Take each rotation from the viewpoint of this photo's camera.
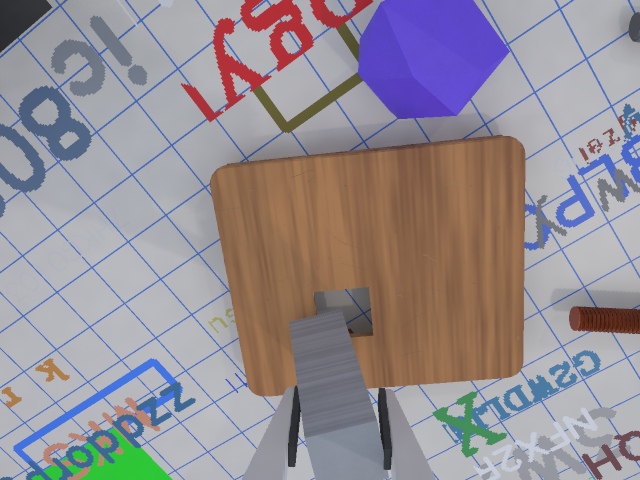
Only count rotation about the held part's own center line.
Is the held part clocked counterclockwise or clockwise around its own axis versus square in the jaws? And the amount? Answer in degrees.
12 deg counterclockwise
